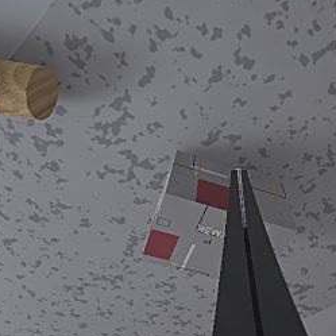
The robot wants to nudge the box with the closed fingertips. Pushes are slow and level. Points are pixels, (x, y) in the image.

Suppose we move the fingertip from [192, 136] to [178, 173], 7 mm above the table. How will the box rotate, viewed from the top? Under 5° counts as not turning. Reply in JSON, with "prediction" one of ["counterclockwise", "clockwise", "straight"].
{"prediction": "counterclockwise"}
